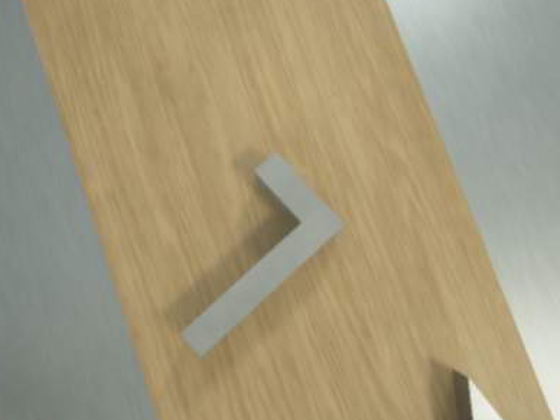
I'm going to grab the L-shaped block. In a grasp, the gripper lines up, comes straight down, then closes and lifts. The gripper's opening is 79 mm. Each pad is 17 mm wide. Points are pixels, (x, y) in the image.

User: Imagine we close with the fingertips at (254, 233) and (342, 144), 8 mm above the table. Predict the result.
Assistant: It's held firmly, and lifts cleanly.
